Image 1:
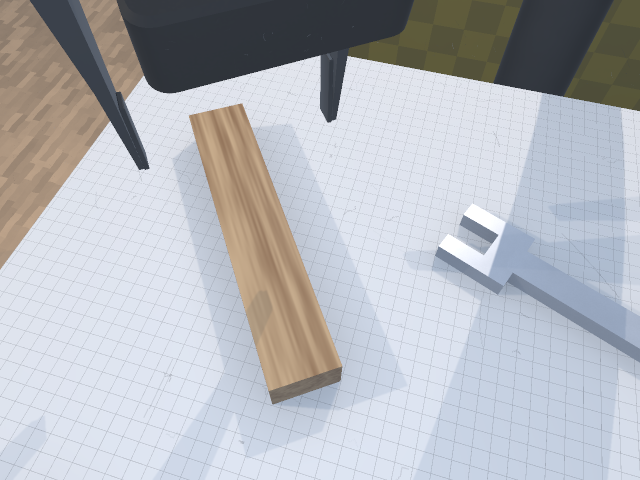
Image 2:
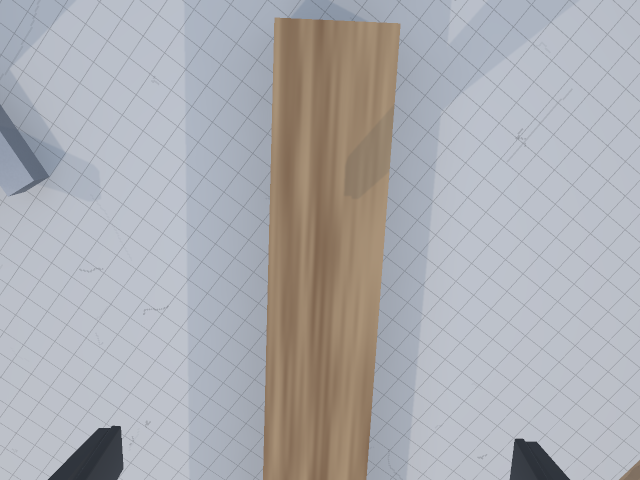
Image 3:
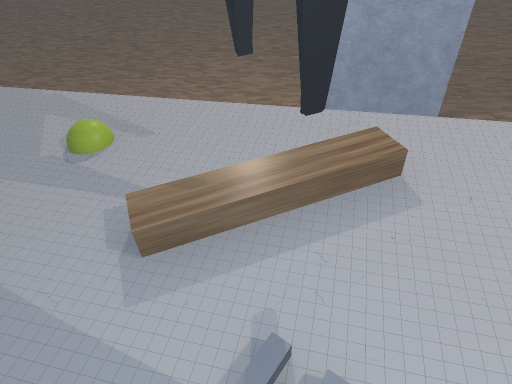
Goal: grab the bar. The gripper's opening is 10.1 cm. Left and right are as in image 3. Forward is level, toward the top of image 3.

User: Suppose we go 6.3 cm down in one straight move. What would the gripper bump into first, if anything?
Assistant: Nothing
